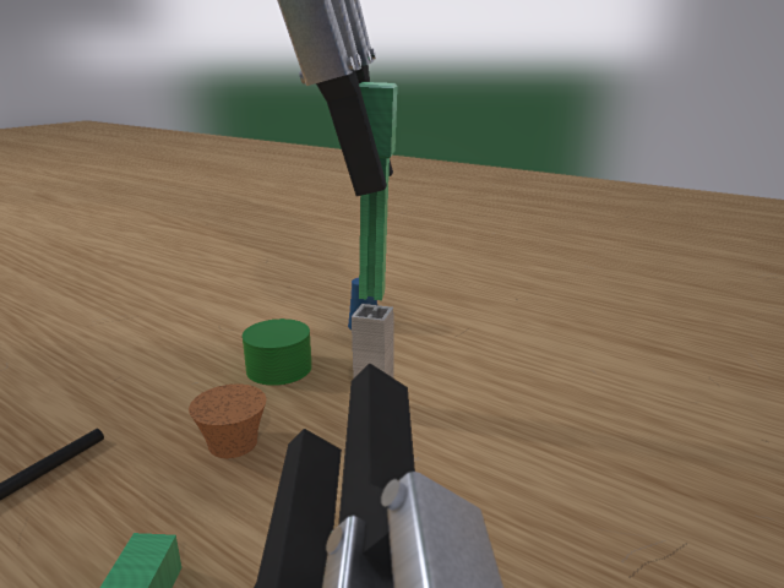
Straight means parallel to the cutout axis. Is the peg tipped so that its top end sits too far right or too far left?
right
